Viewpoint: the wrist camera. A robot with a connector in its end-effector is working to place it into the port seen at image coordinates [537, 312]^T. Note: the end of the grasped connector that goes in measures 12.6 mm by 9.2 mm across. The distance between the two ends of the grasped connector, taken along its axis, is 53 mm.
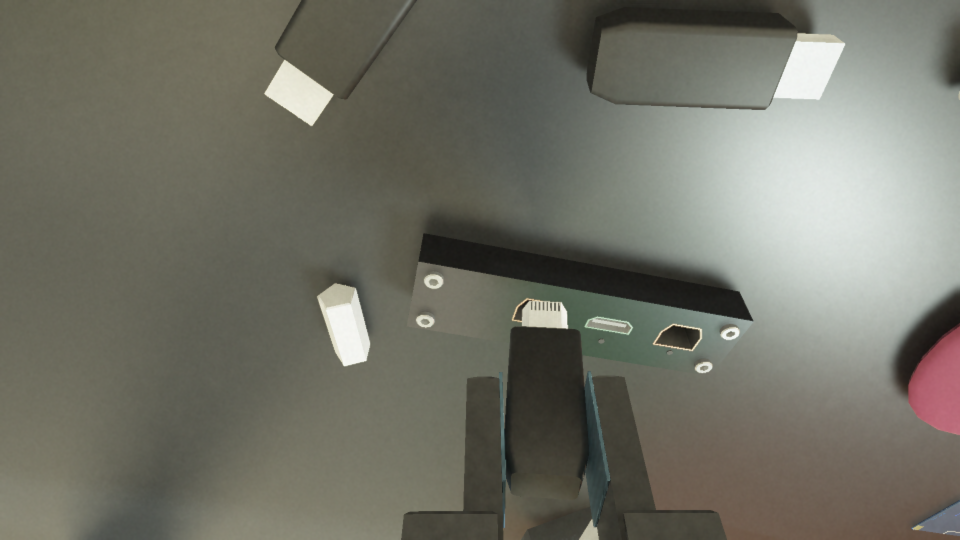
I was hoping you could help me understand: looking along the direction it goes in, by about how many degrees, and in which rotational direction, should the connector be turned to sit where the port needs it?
13° clockwise
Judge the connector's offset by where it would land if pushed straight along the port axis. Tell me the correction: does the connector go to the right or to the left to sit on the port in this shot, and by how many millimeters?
To the left, 2 millimeters
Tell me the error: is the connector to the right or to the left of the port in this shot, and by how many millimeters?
To the right, 2 millimeters
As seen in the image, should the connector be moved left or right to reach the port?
Left
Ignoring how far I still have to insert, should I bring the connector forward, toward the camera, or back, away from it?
I should bring it back.
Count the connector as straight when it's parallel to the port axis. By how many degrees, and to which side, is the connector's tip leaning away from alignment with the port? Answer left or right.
3 degrees, right
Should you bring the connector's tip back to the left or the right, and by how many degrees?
The left, 3°
